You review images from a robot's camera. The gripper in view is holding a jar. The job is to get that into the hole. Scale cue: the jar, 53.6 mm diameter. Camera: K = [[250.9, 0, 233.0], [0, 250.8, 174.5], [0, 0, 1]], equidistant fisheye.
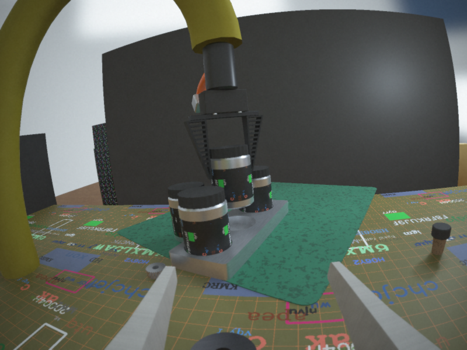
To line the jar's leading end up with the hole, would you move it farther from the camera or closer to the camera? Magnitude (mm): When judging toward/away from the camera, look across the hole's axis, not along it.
Hard to tell from this view: somewhere between 11.0 mm closer and 6.0 mm farther. I'd look again from closer, or from another side.
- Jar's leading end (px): [234, 203]
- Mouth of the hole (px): [235, 222]
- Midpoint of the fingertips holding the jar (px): [231, 175]
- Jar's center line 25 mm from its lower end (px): [232, 185]
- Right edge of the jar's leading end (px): [252, 201]
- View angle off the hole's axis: 69 deg
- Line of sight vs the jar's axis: 73 deg
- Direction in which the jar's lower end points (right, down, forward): [0.10, 0.98, 0.18]
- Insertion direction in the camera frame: [0.10, 0.98, 0.17]
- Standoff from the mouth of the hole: 28.0 mm
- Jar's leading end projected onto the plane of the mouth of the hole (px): [236, 222]
